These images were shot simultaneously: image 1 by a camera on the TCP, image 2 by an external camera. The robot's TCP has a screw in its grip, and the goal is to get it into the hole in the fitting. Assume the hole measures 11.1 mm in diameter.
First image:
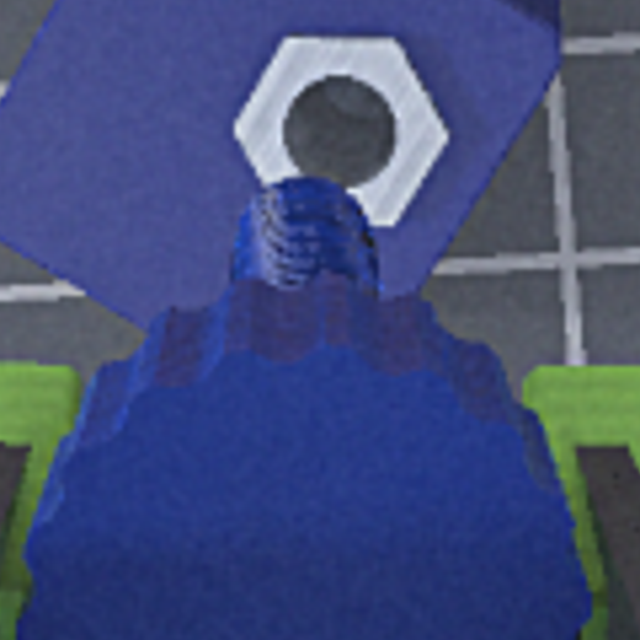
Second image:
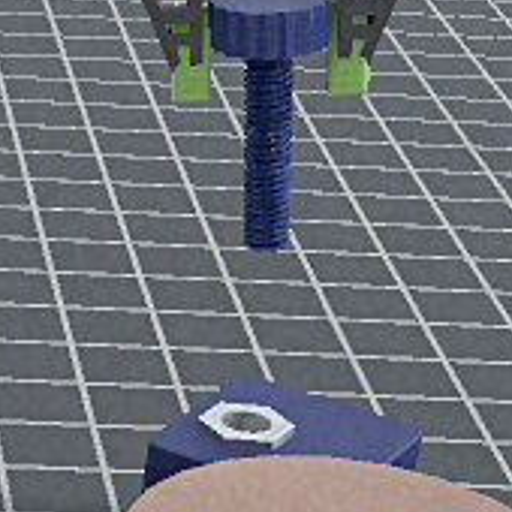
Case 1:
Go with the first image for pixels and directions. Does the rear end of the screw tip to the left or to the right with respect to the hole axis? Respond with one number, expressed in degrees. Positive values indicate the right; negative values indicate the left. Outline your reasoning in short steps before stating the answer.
Tip at x=304, y=239
50 mm back along its center line: x=303, y=607
If it were straight, that would be at x=149, y=589
The difference has a component of 152.9 px to the right
At about 23.33 px/mm, that's 152.9 / 23.33 = 6.6 mm
Its rear end leans asin(6.6 / 50) = 8° that way, so its tip points to the left
=> 8
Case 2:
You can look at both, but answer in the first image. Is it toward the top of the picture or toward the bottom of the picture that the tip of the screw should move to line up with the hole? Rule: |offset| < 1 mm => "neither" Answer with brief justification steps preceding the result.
Tip at x=304, y=239, hole at x=339, y=132
Gap along the axis ≈ 41.2 mm
Pushed straight in, it lands at x=362, y=110
Its miss has a component of 23.0 px toward the top of the picture
Scale that way ≈ 10.37 px/mm
Offset = 23.0 / 10.37 = 2.2 mm
=> down
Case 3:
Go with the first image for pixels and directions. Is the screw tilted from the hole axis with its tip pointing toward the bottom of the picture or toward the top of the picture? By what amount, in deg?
up, 1°
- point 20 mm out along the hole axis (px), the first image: x=313, y=189
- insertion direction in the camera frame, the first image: [0.12, -0.16, 0.98]
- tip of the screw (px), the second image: x=265, y=244
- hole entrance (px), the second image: x=246, y=421
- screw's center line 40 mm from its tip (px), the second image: x=269, y=52
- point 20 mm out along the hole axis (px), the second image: x=260, y=336
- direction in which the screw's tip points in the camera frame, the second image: [0.07, 0.86, 0.50]
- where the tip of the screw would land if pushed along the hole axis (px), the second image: x=237, y=425
